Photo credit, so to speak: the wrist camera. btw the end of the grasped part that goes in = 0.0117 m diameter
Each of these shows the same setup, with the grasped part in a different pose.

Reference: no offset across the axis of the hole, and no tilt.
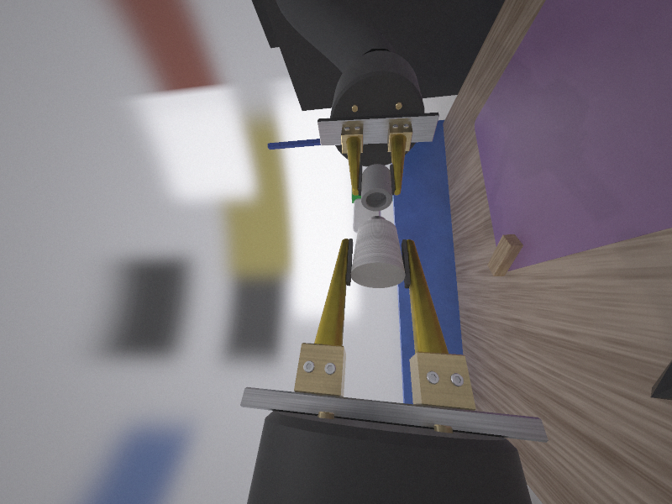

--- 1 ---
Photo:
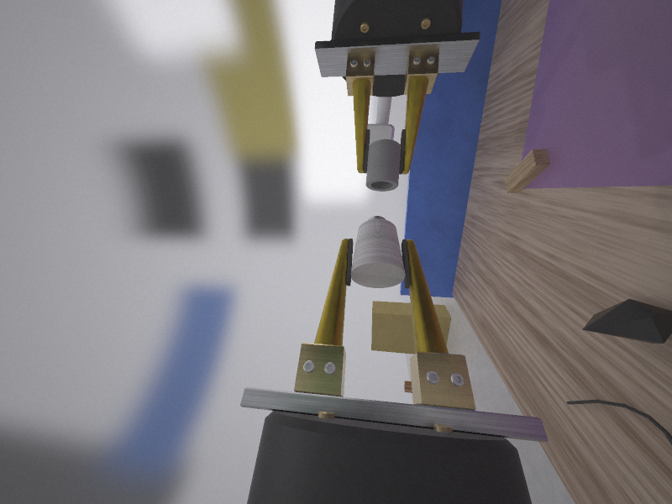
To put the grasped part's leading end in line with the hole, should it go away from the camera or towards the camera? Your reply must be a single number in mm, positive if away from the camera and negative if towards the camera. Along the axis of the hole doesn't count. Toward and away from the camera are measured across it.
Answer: 3
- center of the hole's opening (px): (381, 186)

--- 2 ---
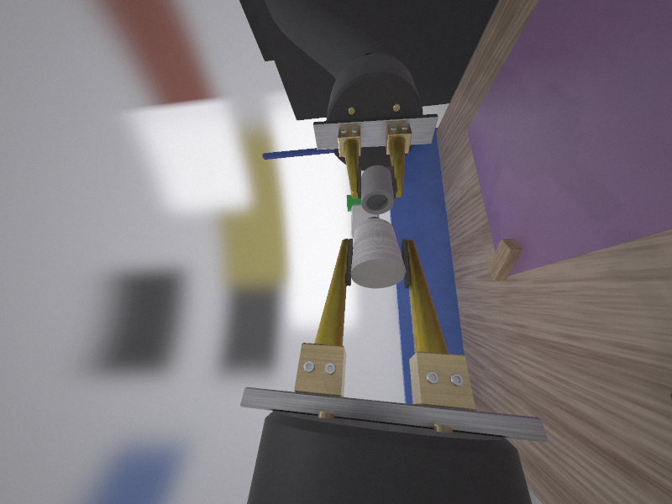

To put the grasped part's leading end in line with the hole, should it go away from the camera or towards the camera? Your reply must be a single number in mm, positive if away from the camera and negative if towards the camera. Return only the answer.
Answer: -6
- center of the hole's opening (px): (377, 203)

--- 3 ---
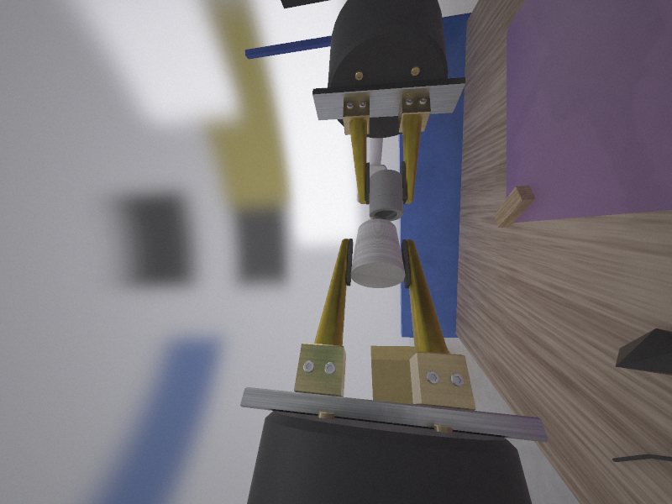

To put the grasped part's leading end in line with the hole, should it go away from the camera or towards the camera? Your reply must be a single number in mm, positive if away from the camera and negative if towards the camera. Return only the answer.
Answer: -1
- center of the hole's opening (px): (385, 215)

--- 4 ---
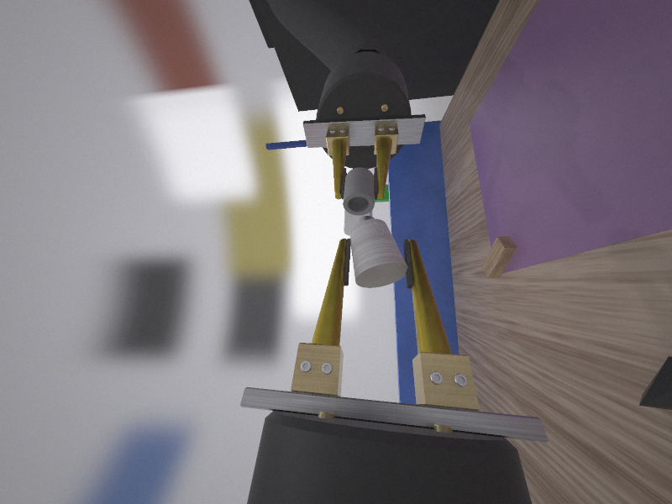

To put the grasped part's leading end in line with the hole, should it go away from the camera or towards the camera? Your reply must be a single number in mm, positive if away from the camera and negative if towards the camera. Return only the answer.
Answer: -1
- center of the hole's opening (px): (358, 205)
